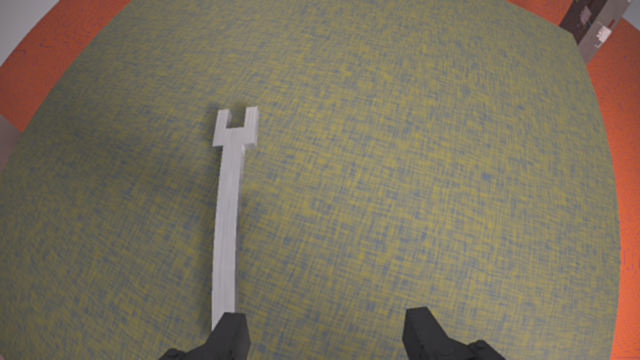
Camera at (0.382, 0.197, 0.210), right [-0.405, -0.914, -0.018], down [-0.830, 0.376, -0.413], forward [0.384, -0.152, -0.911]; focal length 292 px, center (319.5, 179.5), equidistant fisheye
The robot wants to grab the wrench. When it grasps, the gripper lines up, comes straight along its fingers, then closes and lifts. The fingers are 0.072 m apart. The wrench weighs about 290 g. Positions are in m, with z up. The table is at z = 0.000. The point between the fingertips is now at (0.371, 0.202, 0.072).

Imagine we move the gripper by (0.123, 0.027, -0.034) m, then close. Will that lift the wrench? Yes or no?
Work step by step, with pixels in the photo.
Open fingertips: (172, 168) and (267, 164)
Their height above the table: 0.039 m
Way in: clear.
Between the pads: nothing. They close 0.029 m short of it.
Answer: No

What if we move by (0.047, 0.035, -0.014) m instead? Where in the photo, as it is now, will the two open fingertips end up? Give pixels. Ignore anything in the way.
(171, 265) and (296, 270)

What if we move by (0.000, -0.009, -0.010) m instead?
(269, 321) and (413, 315)

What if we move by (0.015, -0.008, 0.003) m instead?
(250, 293) and (406, 288)
